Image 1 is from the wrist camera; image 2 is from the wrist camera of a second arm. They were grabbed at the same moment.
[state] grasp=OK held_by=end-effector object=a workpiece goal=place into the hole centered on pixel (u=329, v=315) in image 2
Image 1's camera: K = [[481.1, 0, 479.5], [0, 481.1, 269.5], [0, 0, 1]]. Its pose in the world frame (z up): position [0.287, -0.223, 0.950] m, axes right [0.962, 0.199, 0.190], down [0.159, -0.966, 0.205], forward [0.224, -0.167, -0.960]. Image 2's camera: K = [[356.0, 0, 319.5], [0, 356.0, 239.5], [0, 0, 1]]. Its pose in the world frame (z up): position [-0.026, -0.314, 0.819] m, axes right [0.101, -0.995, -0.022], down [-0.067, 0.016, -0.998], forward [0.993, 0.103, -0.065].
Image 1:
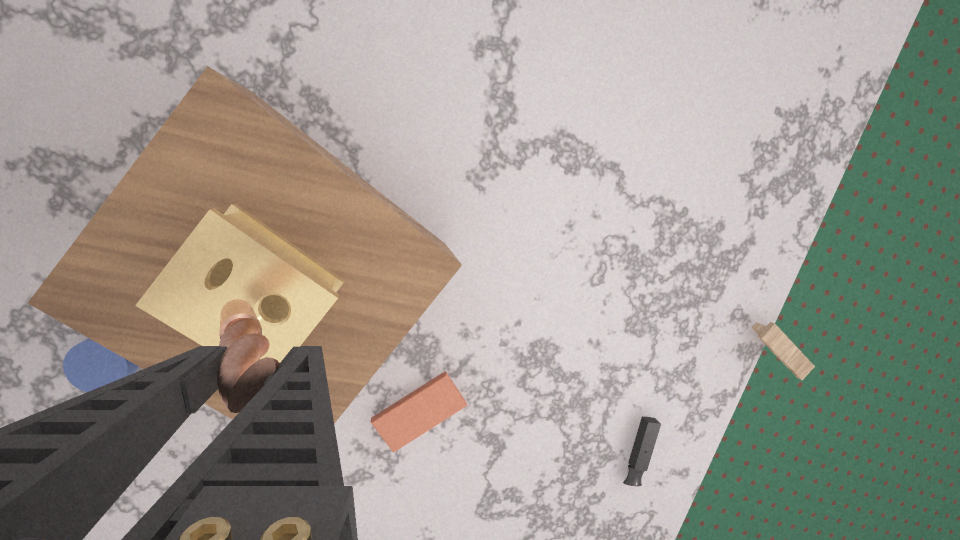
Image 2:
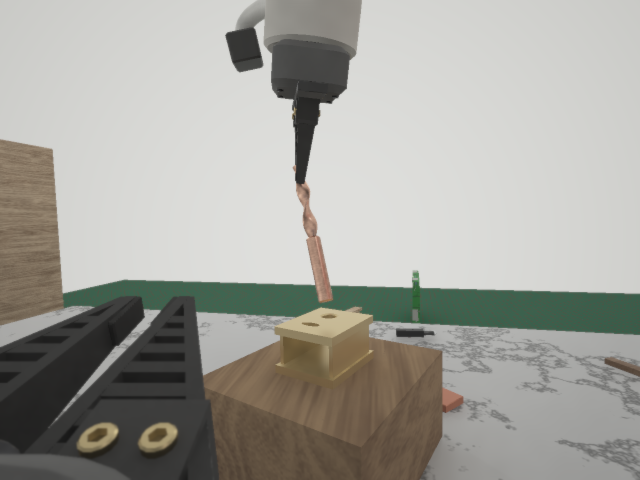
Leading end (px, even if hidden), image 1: (237, 313)
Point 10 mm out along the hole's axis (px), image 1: (267, 316)
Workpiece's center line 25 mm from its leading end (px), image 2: (319, 269)
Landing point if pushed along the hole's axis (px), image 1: (247, 303)
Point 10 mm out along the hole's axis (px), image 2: (328, 303)
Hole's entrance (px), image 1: (273, 309)

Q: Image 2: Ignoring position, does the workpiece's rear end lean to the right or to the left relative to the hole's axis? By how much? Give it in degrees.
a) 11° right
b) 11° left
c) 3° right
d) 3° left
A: b

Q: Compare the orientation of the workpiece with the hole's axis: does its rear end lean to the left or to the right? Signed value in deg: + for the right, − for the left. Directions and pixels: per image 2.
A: -11
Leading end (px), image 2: (326, 301)
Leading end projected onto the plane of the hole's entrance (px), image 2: (326, 319)
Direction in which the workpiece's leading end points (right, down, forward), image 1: [-0.47, -0.03, 0.88]

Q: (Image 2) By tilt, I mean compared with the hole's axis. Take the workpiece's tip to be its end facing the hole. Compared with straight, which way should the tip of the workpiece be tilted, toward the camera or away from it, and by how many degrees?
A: Away from the camera, 16°

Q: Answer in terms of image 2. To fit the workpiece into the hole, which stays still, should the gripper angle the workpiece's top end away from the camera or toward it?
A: Angle the top end 16 degrees toward the camera.

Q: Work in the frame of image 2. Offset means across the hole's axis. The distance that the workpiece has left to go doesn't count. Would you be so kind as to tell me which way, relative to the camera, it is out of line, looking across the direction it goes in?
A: Toward the camera

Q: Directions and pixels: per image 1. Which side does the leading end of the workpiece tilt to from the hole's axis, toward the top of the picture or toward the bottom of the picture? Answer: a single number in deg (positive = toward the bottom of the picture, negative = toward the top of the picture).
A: 9

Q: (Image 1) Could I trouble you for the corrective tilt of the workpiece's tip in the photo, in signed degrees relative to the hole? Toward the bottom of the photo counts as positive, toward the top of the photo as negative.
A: -9°

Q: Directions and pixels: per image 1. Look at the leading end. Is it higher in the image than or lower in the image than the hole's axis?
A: Higher

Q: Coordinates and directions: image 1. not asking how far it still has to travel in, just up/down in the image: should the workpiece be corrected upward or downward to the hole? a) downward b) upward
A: a
